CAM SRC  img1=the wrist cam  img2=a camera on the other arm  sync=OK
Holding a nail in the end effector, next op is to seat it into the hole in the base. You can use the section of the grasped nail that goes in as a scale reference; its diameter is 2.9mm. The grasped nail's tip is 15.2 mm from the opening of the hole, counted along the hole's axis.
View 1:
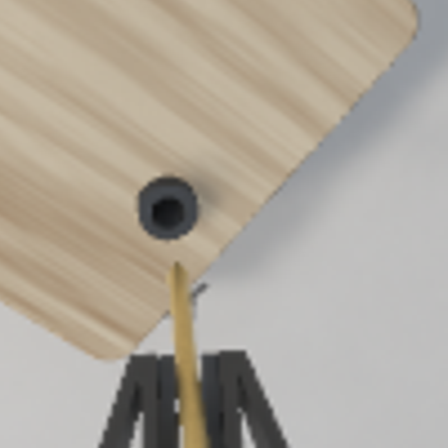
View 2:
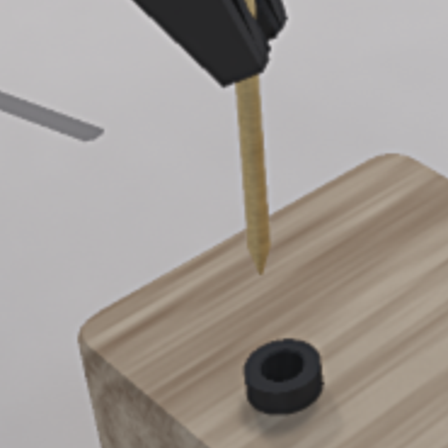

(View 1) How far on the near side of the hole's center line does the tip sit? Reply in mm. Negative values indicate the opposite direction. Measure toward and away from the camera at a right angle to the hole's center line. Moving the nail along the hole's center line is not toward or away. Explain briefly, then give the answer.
View 1: tip at (176, 262), hole at (168, 213)
View 2: tip at (261, 273), hole at (282, 365)
Let g be the gap along the axis, d the offset away from view 1's camera, and s the offset to the right in view 1
s ≈ -0.2 mm
In view 1 it looks 7.5 mm out along the axis: 0.42 g + 0.91 d = 7.5
In view 2 it looks 11.4 mm out along the axis: 0.74 g + 0.1 d - 0.67 s = 11.4
Solving: g = 15.0 mm, d = 1.3 mm
So: -1.3

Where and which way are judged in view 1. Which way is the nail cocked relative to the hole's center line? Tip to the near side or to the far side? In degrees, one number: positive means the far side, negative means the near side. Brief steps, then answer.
If it were straight, the nail would be seen about 28° from end-on
It's seen about 25° from end-on
Its back end leans 28 - 25 = 3° to the near side, so its tip points to the far side
So: 3

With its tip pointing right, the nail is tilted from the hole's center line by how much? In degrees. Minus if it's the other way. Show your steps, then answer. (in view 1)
Tip at (176, 262)
30 mm back along its center line: (187, 366)
If it were straight, that would be at (197, 372)
The difference has a component of 9.0 px left
At about 8.14 px/mm, that's 9.0 / 8.14 = 1.1 mm
Its back end leans asin(1.1 / 30) = 2° that way, so its tip points right
So: 2
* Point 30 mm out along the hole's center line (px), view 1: (186, 304)
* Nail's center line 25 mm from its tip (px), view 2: (248, 100)
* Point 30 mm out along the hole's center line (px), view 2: (258, 177)
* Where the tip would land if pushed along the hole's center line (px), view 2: (273, 364)
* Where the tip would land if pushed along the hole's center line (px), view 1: (168, 220)

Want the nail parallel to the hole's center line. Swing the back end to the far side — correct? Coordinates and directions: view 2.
No

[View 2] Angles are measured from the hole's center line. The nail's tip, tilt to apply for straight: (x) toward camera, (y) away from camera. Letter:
y
